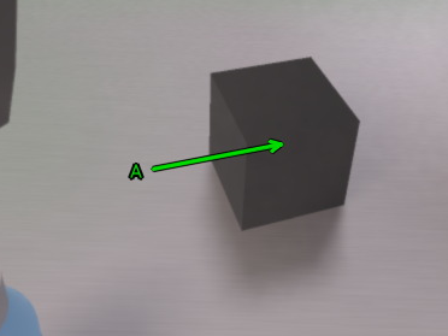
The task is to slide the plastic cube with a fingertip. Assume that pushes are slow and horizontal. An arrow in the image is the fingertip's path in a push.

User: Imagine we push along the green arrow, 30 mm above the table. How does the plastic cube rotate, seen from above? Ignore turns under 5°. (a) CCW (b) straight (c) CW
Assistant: a
